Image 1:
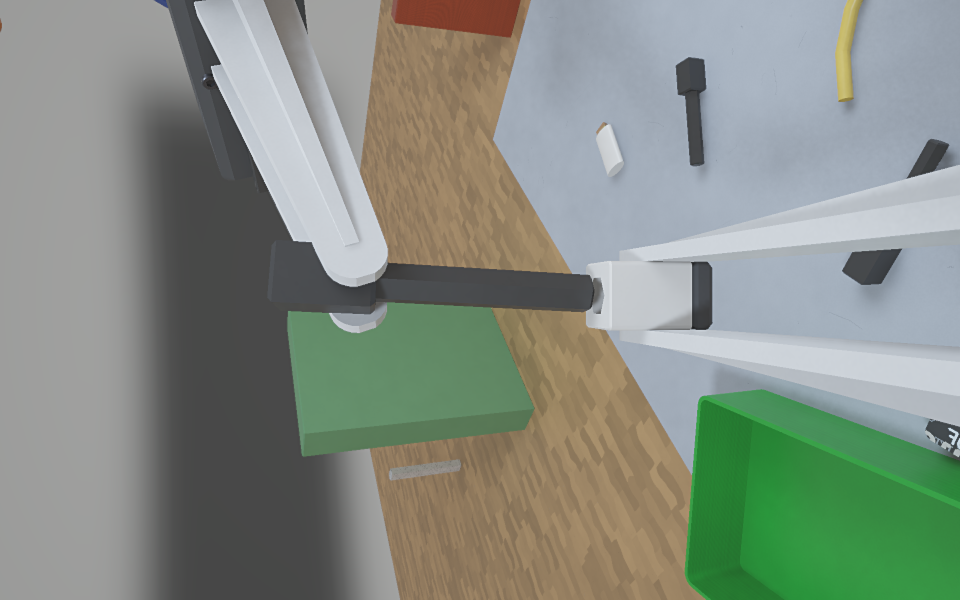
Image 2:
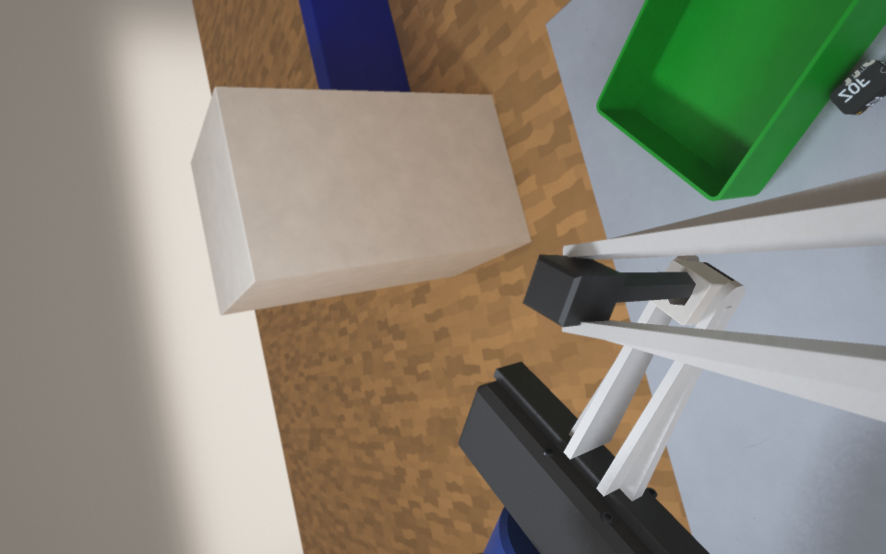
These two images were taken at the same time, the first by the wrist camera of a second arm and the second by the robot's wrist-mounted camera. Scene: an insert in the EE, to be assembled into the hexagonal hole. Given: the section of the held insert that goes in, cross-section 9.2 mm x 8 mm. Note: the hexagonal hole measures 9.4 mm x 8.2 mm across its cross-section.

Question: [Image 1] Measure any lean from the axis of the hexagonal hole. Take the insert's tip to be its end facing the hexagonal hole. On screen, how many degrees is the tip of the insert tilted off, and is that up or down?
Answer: 3°, down
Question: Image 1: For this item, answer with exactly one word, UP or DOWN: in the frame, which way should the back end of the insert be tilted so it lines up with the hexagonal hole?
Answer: DOWN
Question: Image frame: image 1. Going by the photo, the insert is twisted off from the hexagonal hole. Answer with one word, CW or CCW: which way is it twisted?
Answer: CCW
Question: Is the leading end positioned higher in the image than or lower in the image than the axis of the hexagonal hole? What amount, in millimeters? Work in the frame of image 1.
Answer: higher, 0.4 mm
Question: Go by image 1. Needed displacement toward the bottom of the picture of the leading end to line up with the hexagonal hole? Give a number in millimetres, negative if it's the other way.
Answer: 0.4
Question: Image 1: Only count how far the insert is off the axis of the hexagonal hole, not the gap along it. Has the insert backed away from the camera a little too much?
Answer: Yes
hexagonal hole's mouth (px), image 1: (597, 295)
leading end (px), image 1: (588, 293)
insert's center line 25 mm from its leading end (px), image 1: (481, 287)
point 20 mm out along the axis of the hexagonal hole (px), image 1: (509, 295)
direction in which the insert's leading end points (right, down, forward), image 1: [0.99, 0.05, 0.15]
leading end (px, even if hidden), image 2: (682, 285)
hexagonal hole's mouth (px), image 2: (678, 292)
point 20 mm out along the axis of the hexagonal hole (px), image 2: (644, 291)
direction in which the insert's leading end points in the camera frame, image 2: [0.74, 0.00, 0.68]
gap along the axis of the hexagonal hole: 1.0 mm
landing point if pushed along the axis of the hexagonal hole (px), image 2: (683, 285)
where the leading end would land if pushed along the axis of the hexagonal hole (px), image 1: (592, 293)
